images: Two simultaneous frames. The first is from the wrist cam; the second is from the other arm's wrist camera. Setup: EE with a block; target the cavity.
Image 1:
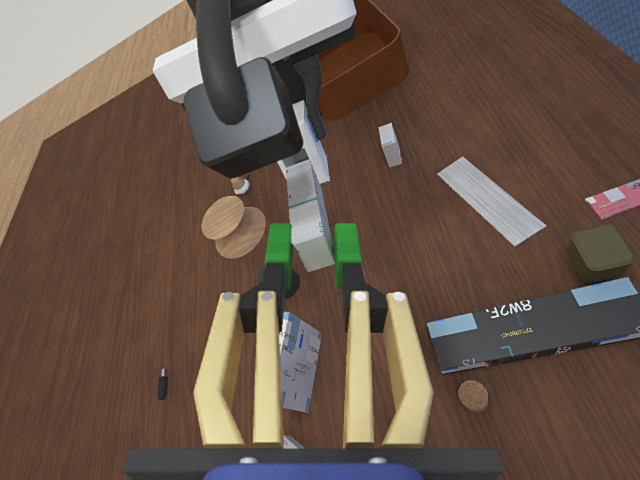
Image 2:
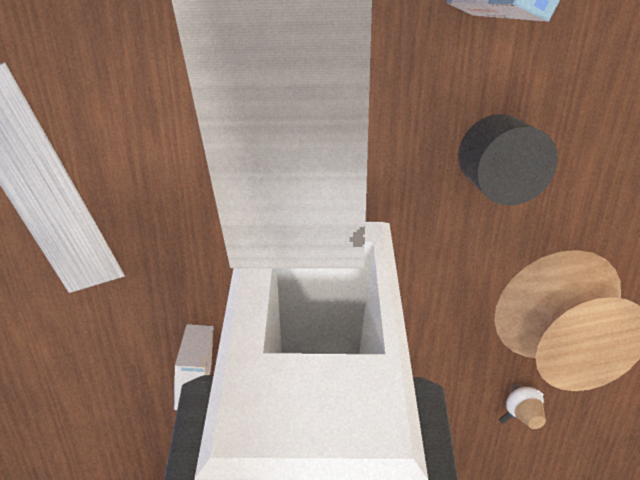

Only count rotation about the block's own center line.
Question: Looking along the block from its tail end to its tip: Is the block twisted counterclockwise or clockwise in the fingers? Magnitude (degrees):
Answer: Counterclockwise, 19°
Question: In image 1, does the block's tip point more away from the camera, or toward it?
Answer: Away
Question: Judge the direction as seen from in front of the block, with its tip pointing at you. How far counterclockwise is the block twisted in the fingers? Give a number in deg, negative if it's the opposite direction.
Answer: -19
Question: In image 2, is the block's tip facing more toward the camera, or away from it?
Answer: Away
